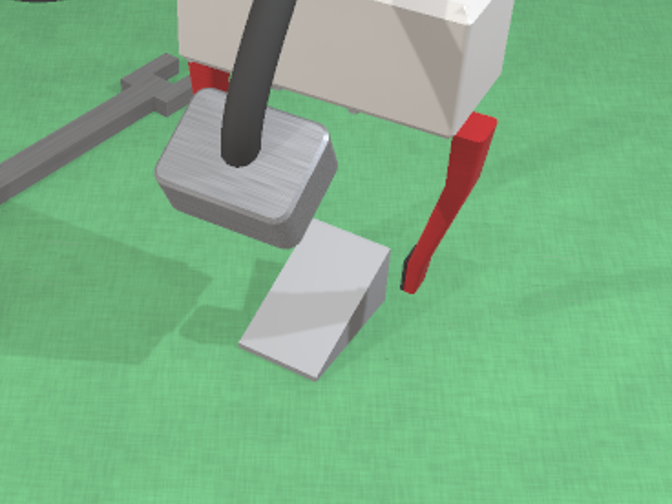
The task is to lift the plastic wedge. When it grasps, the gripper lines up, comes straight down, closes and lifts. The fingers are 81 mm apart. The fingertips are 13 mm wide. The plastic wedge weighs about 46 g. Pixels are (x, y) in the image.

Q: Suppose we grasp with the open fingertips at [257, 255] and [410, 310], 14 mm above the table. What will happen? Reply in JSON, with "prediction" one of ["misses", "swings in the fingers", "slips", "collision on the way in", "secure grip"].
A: {"prediction": "secure grip"}
